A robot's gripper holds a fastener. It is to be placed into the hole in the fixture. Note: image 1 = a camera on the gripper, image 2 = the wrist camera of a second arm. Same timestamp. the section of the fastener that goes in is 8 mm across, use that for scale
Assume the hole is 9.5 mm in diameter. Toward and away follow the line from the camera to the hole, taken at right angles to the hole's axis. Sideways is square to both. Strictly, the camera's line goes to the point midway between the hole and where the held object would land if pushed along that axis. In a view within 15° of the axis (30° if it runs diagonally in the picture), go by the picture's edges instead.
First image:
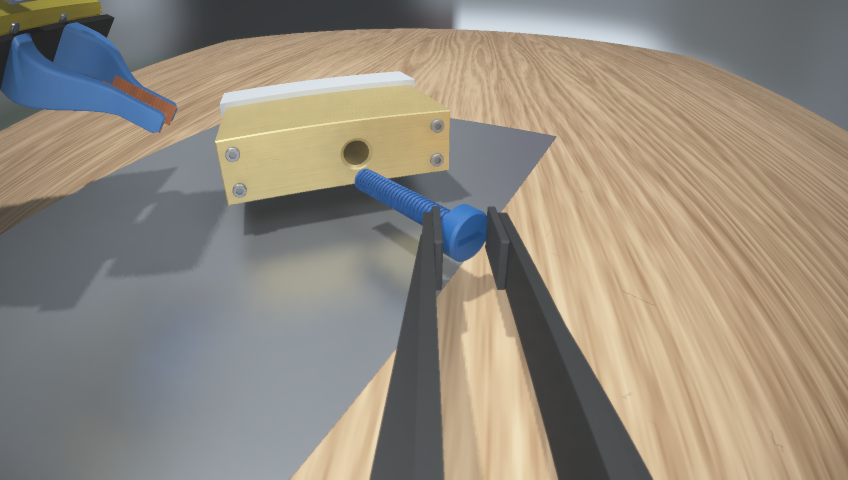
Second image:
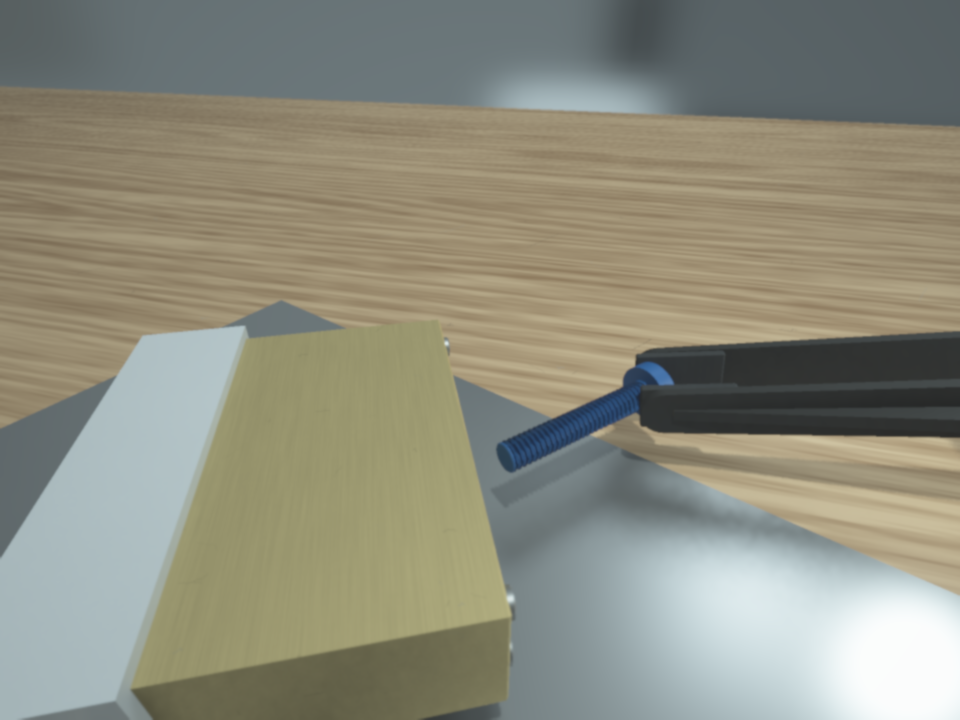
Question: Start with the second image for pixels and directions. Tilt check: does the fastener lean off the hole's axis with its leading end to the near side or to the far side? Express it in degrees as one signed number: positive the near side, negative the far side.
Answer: 16
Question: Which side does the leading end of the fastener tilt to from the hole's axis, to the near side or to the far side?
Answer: near side
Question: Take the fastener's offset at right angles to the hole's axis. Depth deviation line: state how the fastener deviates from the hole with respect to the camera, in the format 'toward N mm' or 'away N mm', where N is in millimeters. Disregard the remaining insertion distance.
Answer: away 3.8 mm
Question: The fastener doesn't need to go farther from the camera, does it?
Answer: No, it doesn't.
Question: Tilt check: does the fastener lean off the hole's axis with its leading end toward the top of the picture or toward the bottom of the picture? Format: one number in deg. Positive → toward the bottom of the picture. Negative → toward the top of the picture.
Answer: 15
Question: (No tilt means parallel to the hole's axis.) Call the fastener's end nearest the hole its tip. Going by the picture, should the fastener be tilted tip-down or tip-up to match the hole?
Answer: tip-up
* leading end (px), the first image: (363, 178)
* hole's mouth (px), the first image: (357, 153)
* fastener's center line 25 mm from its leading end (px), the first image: (409, 203)
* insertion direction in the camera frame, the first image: [-0.34, -0.50, 0.80]
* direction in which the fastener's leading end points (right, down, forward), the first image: [-0.66, -0.40, 0.64]
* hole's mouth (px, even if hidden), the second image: (461, 445)
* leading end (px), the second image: (504, 458)
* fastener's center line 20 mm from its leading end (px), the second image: (569, 427)
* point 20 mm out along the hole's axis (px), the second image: (545, 434)
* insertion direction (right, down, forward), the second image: [-0.98, 0.11, -0.16]
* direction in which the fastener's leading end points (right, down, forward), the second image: [-0.84, 0.30, -0.44]
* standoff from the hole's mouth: 10.1 mm
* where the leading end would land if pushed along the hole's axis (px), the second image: (462, 464)
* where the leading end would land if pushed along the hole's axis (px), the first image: (357, 168)
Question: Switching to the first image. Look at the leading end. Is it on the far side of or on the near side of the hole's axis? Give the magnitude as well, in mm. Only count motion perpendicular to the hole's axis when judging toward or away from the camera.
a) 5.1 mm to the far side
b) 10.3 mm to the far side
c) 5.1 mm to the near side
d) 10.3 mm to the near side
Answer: a
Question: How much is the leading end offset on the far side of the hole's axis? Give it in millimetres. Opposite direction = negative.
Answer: 5.1
